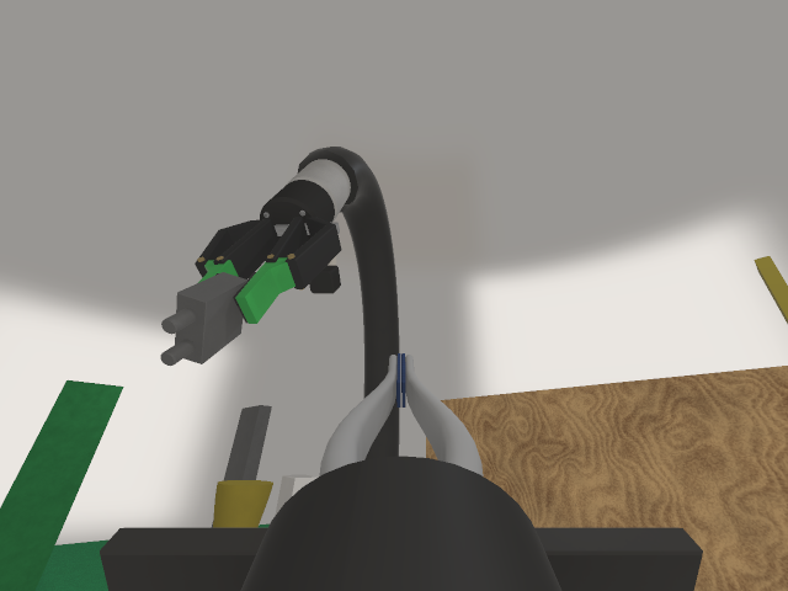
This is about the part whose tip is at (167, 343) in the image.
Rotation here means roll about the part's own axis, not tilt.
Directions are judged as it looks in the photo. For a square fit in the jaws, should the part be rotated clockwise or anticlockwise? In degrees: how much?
19.8° anticlockwise
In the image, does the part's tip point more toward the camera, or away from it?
toward
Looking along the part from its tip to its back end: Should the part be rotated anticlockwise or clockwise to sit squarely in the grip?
anticlockwise
